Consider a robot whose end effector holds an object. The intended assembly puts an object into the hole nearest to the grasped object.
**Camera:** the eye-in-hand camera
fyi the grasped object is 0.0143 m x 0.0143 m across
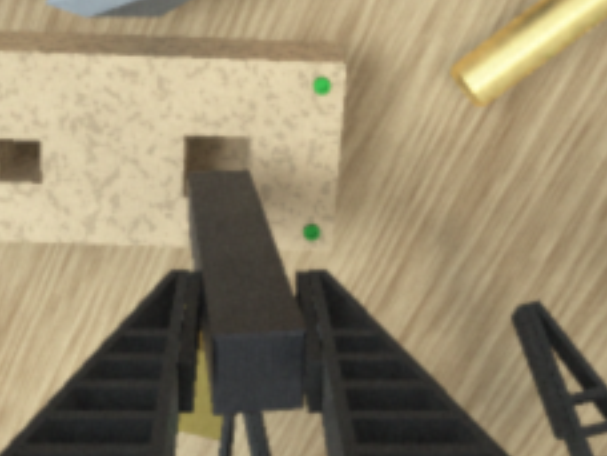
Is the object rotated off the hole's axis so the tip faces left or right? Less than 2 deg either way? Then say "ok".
left
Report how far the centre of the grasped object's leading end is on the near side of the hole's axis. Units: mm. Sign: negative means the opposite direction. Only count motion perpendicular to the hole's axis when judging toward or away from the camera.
-3
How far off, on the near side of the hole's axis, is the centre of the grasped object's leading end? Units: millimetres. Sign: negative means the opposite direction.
-3
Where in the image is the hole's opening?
[217, 168]
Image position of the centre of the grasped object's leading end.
[218, 198]
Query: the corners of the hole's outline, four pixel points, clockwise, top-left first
[184, 135], [251, 137], [248, 199], [183, 197]
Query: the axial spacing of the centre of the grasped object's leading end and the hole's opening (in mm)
14
